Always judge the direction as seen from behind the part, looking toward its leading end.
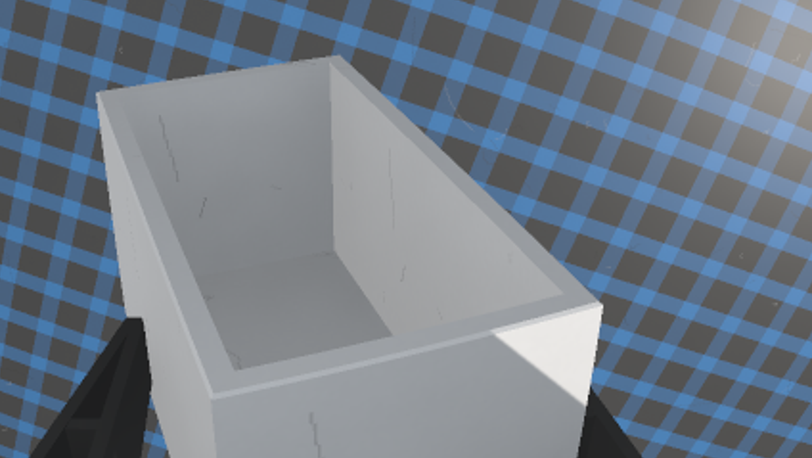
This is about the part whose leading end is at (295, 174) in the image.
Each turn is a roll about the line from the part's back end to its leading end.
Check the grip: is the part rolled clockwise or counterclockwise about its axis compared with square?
clockwise
